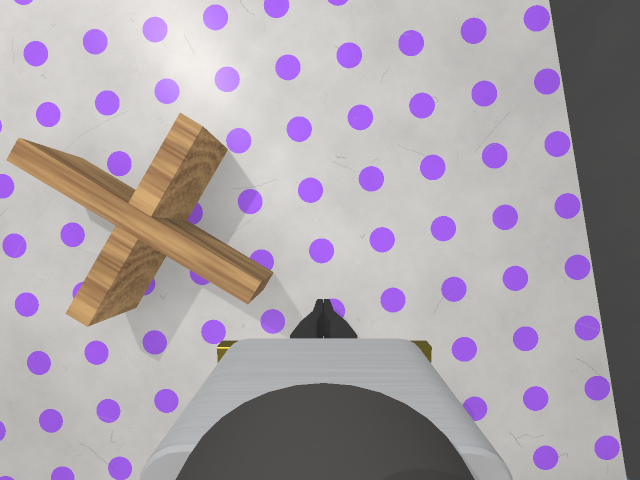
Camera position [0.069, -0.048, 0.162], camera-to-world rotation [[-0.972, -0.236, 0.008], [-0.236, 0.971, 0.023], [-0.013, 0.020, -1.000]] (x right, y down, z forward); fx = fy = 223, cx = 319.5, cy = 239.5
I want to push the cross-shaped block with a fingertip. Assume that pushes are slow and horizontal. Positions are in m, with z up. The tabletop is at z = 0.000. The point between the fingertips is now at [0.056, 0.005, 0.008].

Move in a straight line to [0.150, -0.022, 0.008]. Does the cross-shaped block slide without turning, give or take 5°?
Yes
